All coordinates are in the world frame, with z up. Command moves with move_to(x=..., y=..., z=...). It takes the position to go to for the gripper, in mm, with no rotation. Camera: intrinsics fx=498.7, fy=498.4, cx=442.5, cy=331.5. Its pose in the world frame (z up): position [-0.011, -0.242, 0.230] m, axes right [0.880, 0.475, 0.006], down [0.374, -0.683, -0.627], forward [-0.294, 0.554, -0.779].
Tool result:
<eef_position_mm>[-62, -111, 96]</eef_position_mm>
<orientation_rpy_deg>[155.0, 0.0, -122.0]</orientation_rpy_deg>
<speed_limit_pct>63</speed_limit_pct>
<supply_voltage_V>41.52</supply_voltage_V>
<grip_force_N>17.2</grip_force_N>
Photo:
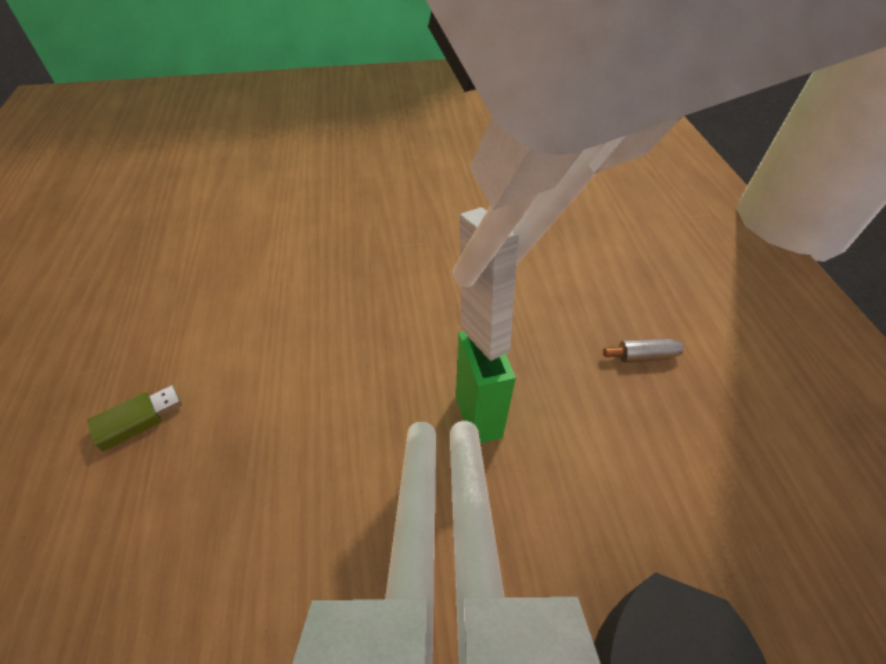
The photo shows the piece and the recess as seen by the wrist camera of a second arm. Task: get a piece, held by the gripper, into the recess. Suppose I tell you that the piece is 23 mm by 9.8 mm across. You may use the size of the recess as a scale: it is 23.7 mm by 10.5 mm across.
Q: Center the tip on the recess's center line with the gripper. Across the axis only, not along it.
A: move_to(x=-60, y=-113, z=96)

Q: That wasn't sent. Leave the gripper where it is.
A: move_to(x=-62, y=-111, z=96)
